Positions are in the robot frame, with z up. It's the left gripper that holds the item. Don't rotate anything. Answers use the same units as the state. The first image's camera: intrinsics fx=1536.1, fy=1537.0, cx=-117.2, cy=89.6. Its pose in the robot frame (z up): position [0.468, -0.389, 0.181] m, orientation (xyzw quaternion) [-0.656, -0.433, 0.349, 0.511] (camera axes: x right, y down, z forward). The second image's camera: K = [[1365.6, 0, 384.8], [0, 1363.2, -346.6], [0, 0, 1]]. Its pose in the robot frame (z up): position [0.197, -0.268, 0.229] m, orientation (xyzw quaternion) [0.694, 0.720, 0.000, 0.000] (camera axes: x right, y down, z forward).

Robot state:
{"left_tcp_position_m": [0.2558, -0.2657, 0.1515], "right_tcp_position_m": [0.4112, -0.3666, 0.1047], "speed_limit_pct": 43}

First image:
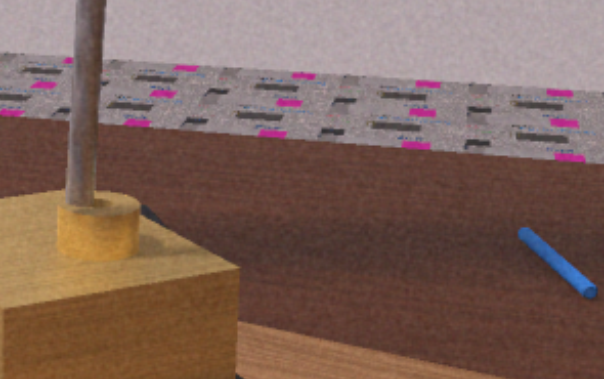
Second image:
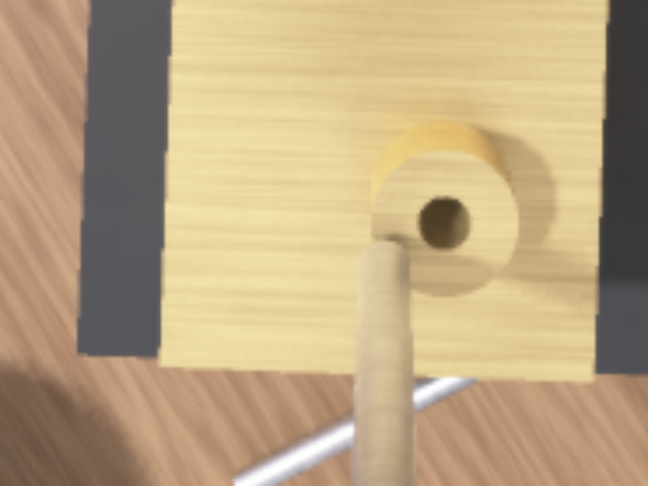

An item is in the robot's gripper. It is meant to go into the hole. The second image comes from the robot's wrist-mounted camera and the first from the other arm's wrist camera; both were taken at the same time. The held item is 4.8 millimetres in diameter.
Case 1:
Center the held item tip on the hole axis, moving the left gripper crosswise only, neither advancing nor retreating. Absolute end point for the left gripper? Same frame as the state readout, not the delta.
[0.2526, -0.2601, 0.1515]

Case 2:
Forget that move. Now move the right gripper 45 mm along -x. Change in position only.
[-0.0450, 0.0000, 0.0000]
